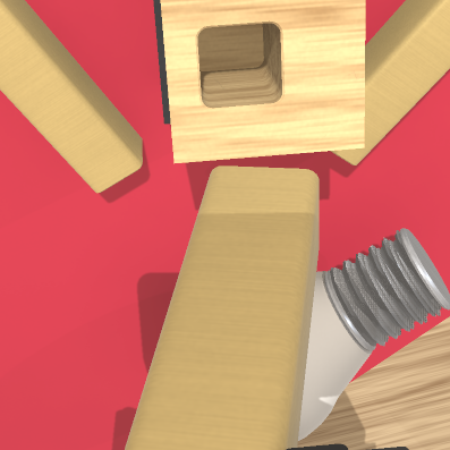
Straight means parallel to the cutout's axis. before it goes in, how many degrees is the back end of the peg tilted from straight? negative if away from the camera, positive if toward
-8°

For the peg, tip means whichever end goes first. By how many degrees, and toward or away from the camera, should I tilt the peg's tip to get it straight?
8 degrees, away from the camera.

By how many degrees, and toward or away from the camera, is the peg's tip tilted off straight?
8 degrees, toward the camera.

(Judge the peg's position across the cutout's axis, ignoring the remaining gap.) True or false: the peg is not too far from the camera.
False

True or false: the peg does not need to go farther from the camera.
True

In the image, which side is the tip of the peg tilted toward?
Right

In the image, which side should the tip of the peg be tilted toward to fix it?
Left

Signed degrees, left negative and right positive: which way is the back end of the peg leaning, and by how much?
-18°

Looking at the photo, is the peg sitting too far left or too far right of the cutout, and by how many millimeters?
Too far left, 4.0 mm
